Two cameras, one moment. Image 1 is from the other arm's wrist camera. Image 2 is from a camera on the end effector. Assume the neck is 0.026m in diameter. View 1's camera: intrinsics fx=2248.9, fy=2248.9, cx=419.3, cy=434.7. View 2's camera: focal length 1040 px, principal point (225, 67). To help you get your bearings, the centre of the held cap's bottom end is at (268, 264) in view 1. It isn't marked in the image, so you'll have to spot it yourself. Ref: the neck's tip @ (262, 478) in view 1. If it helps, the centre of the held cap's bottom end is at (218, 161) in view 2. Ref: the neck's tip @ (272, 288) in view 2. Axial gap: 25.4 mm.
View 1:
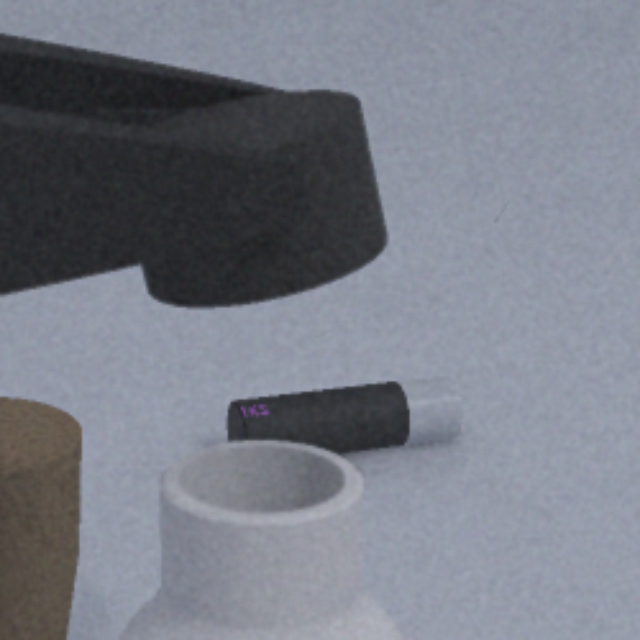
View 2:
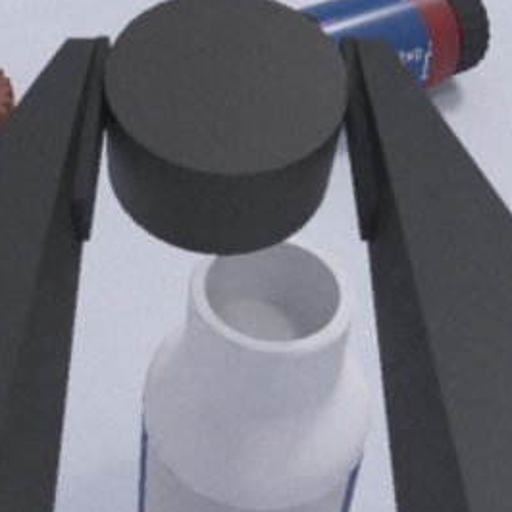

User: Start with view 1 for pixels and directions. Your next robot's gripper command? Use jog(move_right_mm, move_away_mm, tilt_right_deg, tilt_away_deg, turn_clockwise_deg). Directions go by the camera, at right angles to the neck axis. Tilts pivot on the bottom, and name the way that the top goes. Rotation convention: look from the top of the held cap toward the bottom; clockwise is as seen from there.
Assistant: jog(-0.6, -10.1, 13, -2, 0)
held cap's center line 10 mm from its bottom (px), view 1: (251, 189)
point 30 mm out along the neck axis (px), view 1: (263, 254)
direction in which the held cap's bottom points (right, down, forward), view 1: [0.19, 0.91, 0.37]
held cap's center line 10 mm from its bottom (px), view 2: (223, 115)
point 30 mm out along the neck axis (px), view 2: (293, 137)
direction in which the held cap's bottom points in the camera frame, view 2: [-0.07, 0.67, 0.74]
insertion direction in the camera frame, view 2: [-0.07, 0.82, 0.57]
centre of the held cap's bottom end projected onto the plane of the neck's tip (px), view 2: (207, 286)
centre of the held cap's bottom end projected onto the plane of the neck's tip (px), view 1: (266, 447)
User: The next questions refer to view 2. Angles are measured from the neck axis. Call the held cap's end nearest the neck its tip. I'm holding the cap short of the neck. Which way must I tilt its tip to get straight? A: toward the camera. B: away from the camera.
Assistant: A
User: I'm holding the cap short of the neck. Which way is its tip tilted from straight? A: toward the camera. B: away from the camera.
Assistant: B
